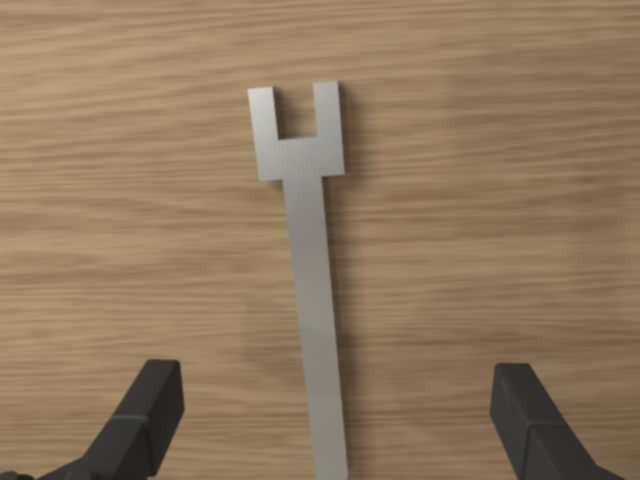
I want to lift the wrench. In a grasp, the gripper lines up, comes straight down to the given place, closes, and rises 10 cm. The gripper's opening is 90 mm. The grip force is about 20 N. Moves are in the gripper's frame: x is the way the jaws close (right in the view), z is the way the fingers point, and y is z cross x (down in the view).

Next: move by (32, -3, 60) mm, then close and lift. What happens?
A finger hits the wrench on the way in.
